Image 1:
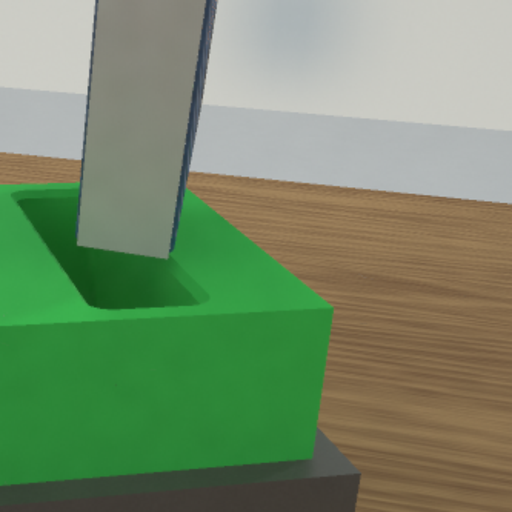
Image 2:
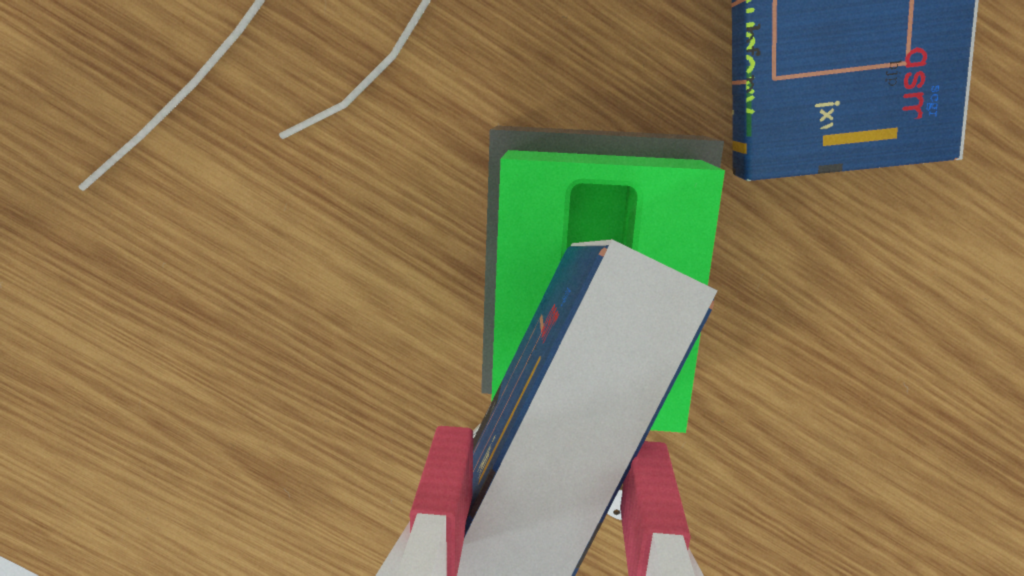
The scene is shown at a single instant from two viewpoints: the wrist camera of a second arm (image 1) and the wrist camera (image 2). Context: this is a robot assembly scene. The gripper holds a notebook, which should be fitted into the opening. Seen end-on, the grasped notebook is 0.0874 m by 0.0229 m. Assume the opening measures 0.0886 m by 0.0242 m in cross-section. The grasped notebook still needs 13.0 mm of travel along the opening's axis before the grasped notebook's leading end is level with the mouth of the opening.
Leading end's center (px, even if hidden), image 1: (144, 164)
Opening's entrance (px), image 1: (97, 239)
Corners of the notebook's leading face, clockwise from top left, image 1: (126, 91), (199, 101), (168, 258), (76, 244)
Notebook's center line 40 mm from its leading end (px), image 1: (163, 12)
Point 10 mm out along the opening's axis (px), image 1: (99, 199)
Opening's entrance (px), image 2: (594, 302)
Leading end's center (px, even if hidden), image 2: (545, 362)
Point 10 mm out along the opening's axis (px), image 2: (596, 311)
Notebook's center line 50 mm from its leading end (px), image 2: (548, 395)
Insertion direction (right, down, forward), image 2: [0.07, -0.30, 0.95]
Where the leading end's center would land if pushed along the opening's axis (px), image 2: (545, 348)
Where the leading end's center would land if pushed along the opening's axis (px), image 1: (141, 213)
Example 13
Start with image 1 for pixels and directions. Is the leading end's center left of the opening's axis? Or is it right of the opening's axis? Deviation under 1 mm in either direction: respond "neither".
Right
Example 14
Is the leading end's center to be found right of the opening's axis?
Yes
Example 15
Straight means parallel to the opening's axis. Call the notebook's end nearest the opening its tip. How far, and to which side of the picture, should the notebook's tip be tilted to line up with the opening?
3° to the right
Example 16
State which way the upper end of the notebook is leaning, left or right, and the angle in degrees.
Right, 3 degrees
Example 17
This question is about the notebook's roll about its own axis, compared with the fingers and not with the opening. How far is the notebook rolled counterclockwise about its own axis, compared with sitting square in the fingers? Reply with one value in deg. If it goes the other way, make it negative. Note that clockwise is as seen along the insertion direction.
-22
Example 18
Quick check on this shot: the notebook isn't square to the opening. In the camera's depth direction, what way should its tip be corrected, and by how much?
Toward the camera, 14°
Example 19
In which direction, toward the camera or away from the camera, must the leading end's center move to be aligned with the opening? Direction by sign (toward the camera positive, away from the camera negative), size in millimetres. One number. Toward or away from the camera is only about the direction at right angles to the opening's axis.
24
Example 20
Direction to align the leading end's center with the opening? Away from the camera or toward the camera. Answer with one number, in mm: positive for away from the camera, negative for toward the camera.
-24
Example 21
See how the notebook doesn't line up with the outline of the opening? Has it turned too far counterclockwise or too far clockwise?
clockwise
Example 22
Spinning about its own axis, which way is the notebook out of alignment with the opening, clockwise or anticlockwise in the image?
It's out clockwise.
